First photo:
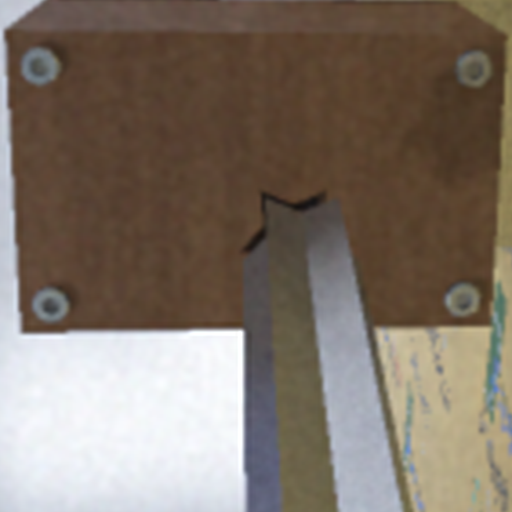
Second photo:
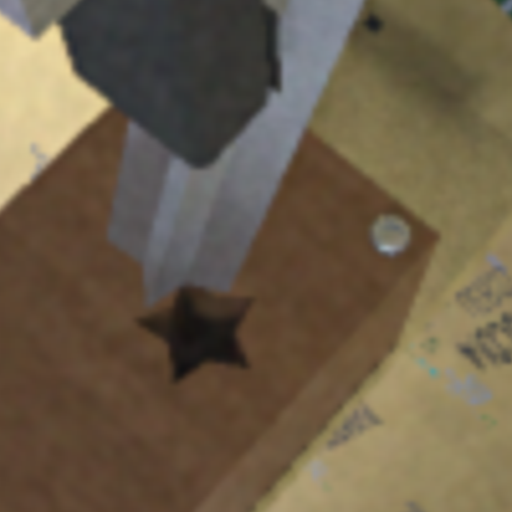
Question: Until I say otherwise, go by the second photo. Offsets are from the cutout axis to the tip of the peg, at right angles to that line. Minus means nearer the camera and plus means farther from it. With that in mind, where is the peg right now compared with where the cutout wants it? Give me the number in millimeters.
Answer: +3.3 mm
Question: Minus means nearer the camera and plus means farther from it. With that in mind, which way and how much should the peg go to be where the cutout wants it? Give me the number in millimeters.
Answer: -3.3 mm
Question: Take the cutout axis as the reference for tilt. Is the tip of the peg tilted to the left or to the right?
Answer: The tip is tilted to the left.
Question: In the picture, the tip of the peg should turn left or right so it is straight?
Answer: right
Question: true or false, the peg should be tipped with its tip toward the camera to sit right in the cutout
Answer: true
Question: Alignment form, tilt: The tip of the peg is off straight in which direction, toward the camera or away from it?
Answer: The tip is off straight by 4° away from the camera.
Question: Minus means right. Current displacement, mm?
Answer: 4.0 mm
